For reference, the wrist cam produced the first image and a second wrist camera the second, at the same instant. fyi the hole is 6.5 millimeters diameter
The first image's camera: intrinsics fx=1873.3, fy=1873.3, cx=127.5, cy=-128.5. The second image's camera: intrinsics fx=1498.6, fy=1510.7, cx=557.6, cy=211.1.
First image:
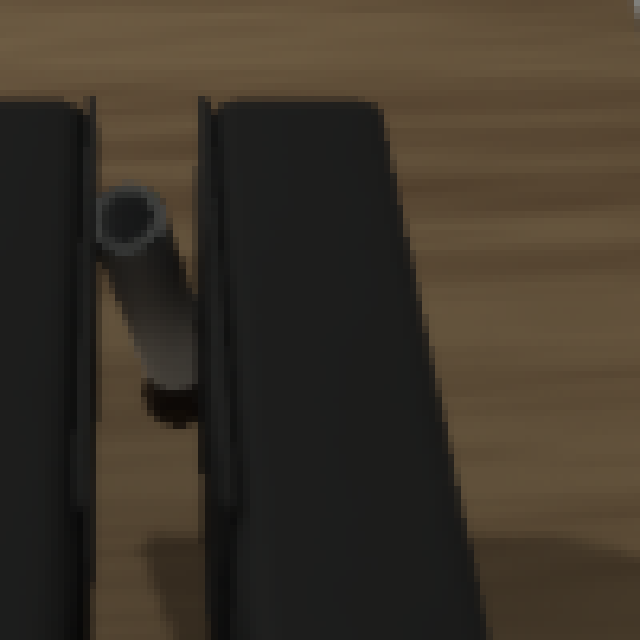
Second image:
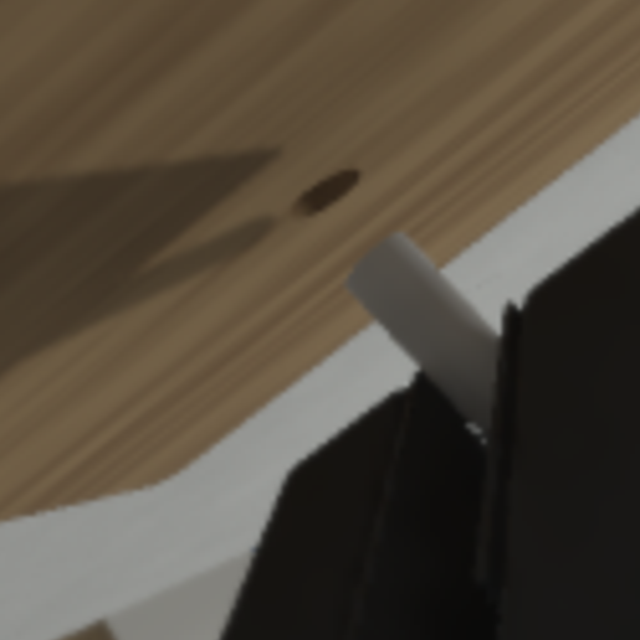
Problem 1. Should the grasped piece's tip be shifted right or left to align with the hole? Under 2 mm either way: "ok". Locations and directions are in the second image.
ok
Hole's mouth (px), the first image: [178, 392]
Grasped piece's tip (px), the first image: [176, 356]
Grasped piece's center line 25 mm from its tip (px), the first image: [129, 225]
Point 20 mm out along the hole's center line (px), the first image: [183, 296]
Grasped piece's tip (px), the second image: [375, 261]
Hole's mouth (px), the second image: [325, 194]
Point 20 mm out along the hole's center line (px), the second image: [467, 411]
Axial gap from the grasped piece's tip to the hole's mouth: 6.4 mm
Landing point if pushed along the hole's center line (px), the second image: [331, 193]
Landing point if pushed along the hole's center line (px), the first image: [174, 385]
